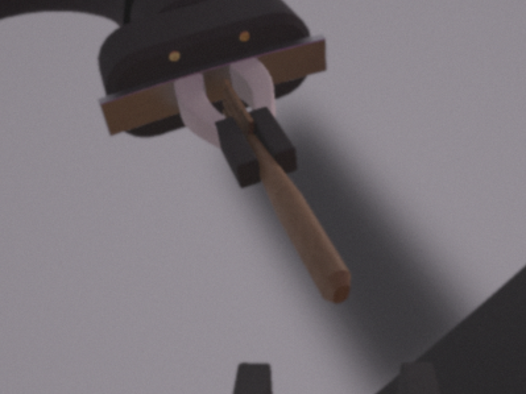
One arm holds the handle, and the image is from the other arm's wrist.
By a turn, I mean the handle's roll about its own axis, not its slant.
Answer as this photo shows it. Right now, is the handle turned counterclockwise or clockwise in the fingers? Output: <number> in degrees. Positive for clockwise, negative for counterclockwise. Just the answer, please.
9
